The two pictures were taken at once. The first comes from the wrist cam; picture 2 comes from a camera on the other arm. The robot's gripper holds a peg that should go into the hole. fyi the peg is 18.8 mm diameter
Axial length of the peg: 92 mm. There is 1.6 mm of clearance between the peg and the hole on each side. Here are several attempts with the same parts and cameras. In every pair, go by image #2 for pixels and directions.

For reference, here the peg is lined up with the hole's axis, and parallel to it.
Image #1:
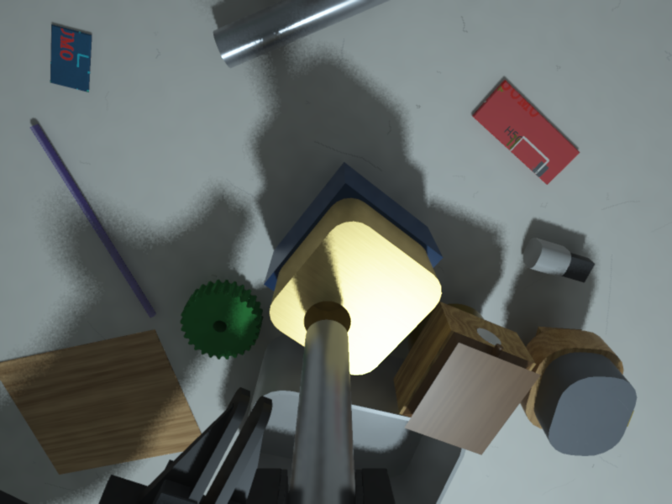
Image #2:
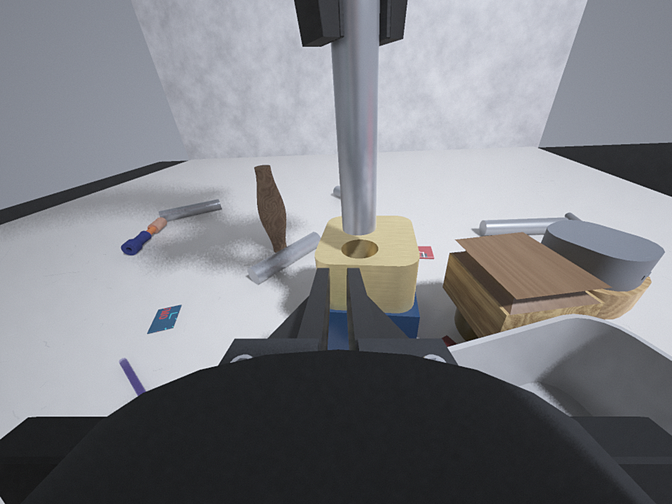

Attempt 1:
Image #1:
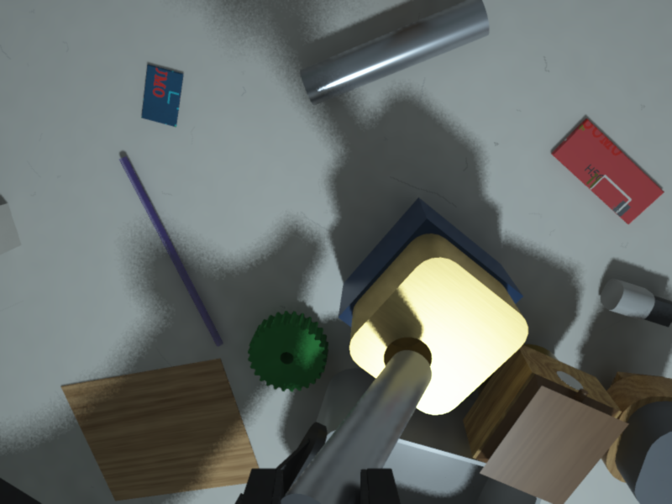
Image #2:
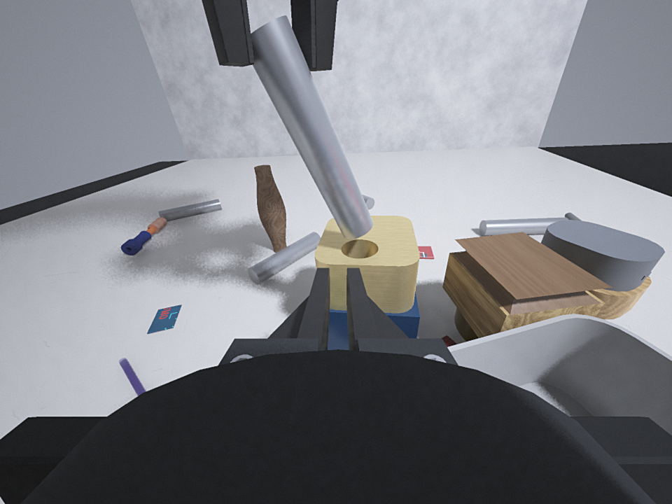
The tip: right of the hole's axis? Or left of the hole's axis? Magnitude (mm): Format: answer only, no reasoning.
left, 0.8 mm
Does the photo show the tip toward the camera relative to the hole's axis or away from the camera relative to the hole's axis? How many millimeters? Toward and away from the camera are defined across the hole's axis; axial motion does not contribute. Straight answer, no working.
away, 1.6 mm
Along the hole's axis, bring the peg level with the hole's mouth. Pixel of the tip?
(358, 247)

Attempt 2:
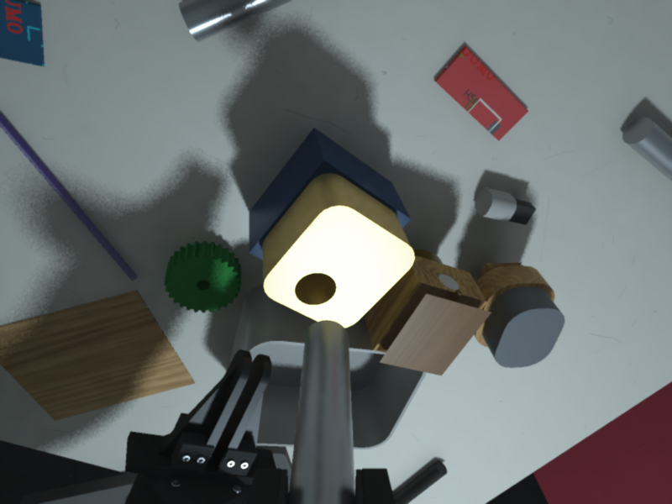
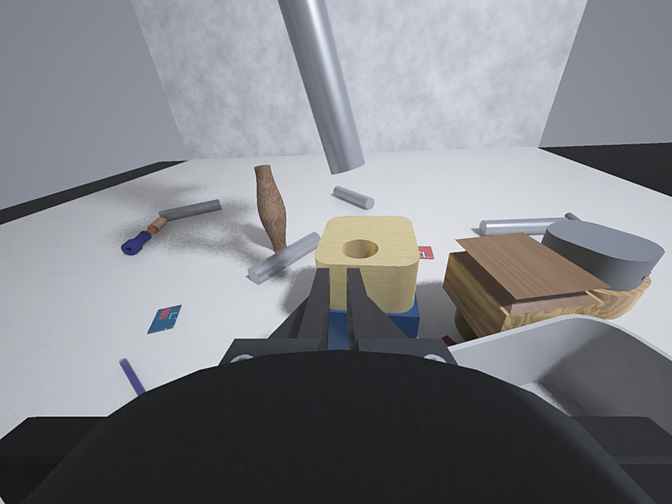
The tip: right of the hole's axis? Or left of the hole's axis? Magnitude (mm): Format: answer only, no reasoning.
left, 4.8 mm
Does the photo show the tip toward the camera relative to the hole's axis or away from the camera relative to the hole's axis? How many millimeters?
away, 7.5 mm
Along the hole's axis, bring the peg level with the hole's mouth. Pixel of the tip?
(351, 242)
